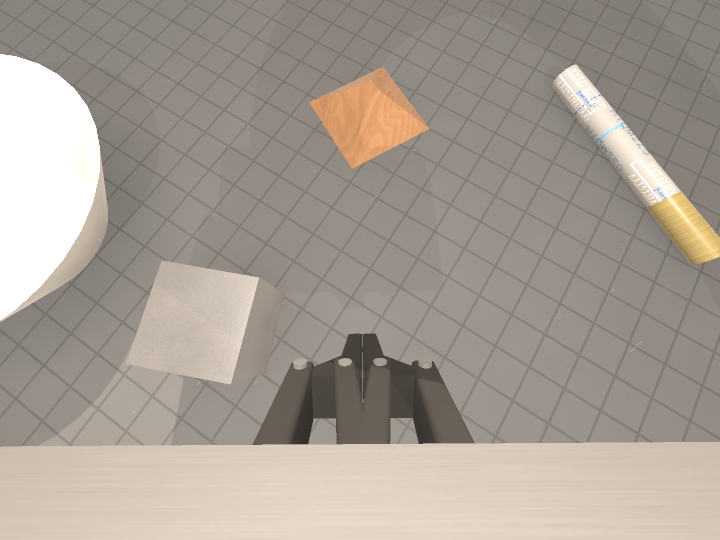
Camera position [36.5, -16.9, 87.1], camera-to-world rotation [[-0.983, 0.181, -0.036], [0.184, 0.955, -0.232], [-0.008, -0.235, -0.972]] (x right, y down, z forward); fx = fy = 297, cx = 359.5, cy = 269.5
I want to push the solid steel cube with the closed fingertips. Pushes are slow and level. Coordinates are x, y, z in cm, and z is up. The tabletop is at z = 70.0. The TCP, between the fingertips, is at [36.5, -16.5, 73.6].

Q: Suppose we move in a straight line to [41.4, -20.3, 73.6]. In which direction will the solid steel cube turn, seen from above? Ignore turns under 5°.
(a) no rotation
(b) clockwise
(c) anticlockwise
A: c

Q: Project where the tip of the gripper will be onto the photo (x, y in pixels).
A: [244, 288]

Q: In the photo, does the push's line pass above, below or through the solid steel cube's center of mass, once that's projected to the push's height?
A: Above it

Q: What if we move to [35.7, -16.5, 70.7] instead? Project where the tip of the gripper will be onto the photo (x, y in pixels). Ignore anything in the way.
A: [378, 345]

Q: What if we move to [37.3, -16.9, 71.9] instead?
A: [347, 345]
